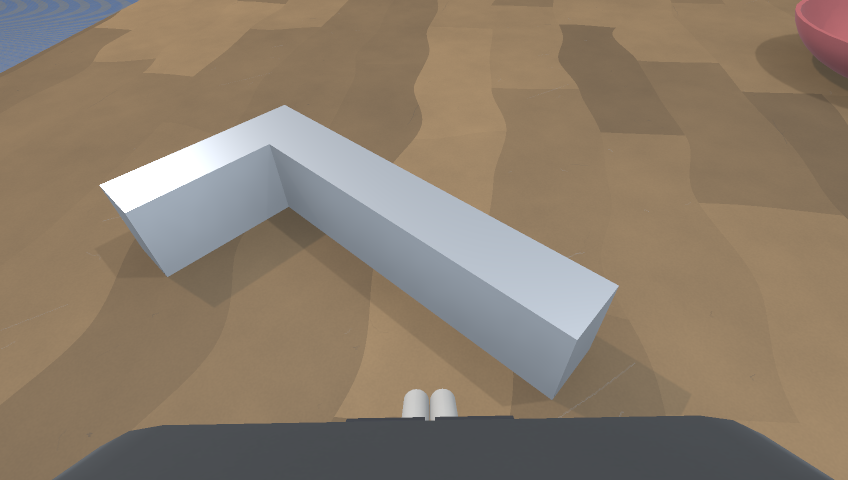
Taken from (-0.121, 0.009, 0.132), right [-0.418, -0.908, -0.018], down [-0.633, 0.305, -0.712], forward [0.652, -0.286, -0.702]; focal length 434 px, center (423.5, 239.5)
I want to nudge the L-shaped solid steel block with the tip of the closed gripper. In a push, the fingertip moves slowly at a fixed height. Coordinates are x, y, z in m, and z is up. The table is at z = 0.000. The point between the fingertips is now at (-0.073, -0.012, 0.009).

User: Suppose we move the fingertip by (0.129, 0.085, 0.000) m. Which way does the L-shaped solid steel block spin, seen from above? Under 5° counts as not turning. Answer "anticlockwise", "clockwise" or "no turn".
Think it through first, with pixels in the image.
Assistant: The push goes from (429, 416) to (118, 227).
In the image, it goes mostly left.
The center of mass is at (339, 215). Projected to the push's height, it's at (342, 229).
The push's line passes below the center of mass.
Pushing left, below the center of mass, turns it clockwise.
Answer: clockwise

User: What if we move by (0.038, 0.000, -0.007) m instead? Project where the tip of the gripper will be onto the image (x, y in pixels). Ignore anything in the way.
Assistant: (384, 328)
